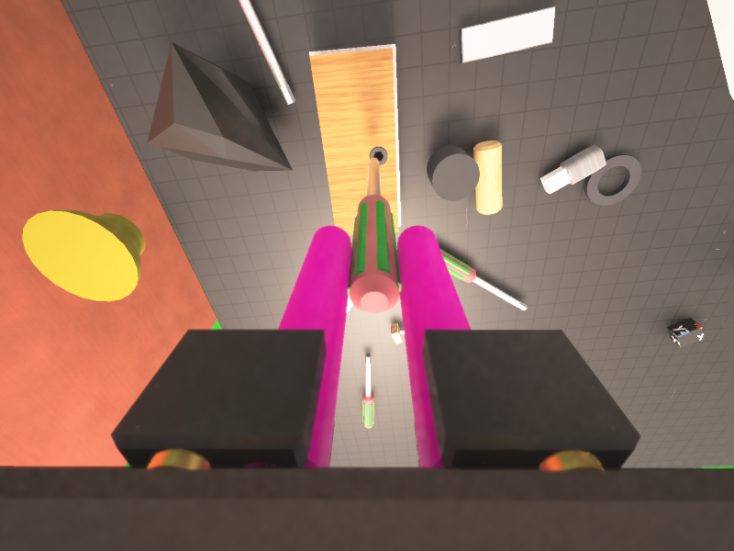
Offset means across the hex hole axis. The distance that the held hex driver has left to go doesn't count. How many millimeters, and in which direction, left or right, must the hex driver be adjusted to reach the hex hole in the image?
2.8 mm, right

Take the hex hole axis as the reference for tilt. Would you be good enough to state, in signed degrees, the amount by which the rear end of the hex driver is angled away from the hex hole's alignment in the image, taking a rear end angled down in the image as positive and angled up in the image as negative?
+2°

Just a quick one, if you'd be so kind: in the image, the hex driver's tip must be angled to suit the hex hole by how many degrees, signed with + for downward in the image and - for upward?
+2°

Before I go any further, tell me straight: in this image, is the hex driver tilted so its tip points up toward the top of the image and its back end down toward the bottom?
Yes
